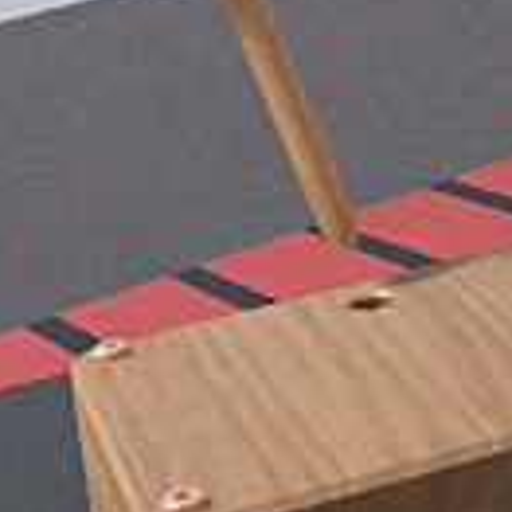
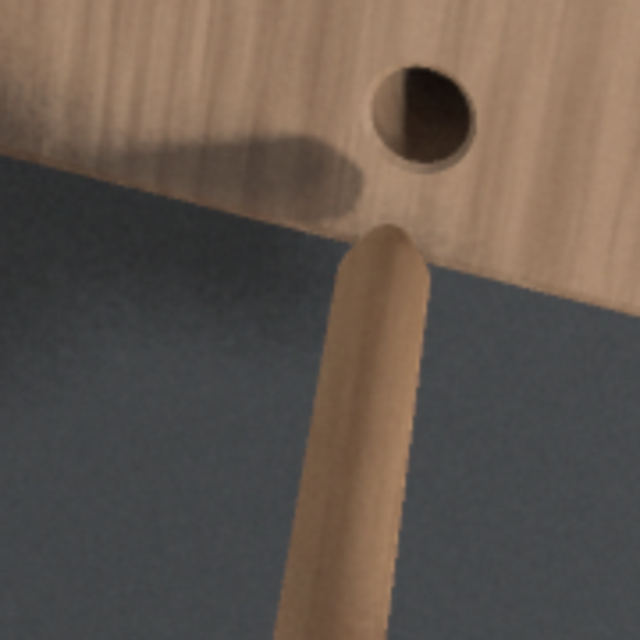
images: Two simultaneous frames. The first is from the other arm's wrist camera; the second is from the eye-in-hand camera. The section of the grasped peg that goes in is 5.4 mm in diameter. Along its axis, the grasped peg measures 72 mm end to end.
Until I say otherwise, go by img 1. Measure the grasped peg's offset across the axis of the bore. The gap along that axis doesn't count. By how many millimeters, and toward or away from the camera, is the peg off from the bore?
5 mm away from the camera.
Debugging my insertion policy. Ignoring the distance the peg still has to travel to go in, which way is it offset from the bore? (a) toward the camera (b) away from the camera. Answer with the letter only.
b
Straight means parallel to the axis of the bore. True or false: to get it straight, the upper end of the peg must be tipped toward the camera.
True
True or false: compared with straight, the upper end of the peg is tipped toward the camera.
False
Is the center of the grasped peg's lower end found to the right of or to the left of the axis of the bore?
Left
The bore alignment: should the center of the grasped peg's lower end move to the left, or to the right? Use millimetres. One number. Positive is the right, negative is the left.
2
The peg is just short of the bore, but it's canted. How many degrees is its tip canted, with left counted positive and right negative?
-15.2°
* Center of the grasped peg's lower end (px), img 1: (349, 248)
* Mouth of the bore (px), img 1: (371, 301)
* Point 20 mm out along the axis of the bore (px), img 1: (351, 162)
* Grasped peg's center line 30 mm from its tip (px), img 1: (267, 54)
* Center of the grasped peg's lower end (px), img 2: (388, 242)
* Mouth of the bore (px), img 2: (418, 118)
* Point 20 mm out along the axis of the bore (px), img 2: (321, 242)
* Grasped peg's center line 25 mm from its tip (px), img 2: (342, 555)
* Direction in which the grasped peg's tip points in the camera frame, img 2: [0.01, -0.57, 0.82]
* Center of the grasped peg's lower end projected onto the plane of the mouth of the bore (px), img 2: (416, 203)
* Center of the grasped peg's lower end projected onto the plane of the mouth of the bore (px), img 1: (355, 291)
